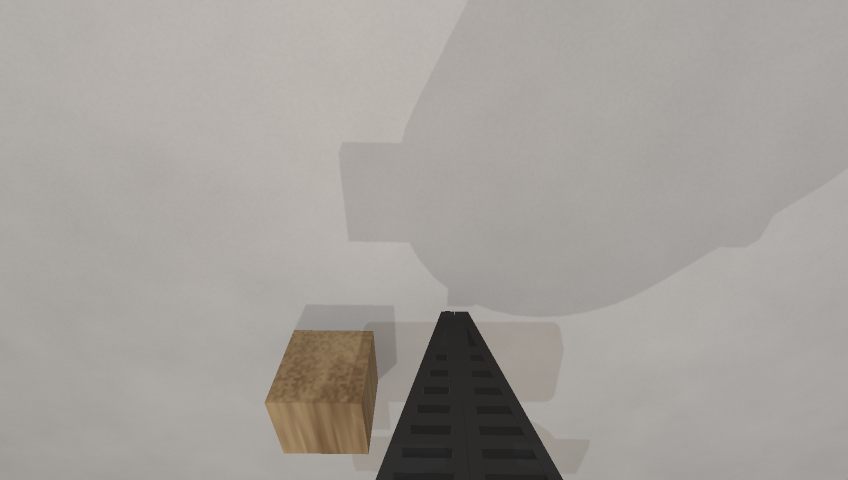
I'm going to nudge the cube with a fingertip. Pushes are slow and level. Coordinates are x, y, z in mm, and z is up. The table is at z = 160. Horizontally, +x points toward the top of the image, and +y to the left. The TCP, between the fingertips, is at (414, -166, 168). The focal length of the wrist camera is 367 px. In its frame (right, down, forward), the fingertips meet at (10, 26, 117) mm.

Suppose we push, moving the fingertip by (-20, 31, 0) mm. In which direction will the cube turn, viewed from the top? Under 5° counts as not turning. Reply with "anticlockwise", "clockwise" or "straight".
anticlockwise
